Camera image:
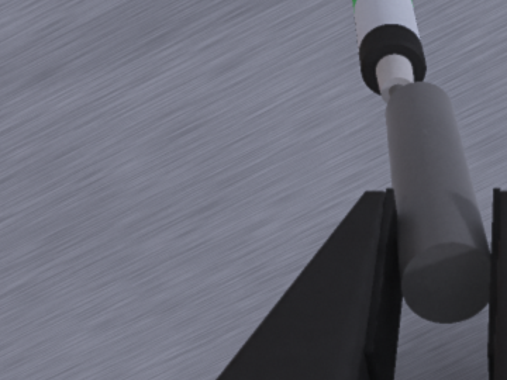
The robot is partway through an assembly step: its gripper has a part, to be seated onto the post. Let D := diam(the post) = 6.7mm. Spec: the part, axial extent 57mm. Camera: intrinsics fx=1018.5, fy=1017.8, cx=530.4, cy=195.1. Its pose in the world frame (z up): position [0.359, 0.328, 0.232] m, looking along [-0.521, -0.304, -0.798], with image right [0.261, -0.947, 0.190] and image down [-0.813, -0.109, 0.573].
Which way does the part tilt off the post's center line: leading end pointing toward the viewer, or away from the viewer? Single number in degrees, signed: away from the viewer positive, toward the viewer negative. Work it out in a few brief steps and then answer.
Leading end at (419, 113)
50 mm back along its center line: (444, 257)
If it were straight, that would be at (457, 302)
The difference has a component of 44.1 px toward the viewer
At about 5.76 px/mm, that's 44.1 / 5.76 = 7.7 mm
Its back end leans asin(7.7 / 50) = 9° that way, so its leading end points away from the viewer
Final answer: 9

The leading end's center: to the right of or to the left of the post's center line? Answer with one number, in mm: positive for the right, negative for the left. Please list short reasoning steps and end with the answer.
Leading end at (419, 113), post at (400, 107)
Gap along the axis ≈ 2.9 mm
Pushed straight on, it lands at (418, 104)
Its miss has a component of 17.7 px to the right
Scale that way ≈ 5.73 px/mm
Offset = 17.7 / 5.73 = 3.1 mm
Final answer: 3.1

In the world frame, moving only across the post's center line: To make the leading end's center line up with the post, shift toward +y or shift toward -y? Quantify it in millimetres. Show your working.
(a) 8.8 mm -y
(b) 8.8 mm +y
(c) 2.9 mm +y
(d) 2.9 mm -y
Move to the right ≈ -3.1 mm, along [0.35, -0.94, 0.00]
Move away from the viewer ≈ -0.1 mm, along [-0.94, -0.35, 0.00]
y: -3.1 × -0.94 + -0.1 × -0.35 = 2.9 mm
Final answer: c

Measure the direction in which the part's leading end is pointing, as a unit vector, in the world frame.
[-0.14, -0.07, -0.99]

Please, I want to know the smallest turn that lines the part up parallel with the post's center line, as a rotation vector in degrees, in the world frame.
[4, -8, 0]

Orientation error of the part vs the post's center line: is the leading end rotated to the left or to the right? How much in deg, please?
Right, 1°

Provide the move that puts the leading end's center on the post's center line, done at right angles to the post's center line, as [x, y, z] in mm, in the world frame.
[-1.0, 2.9, 0.0]
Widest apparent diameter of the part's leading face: 68 px
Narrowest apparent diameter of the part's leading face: 63 px
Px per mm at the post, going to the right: 5.7
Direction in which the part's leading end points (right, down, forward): [-0.16, -0.45, 0.88]
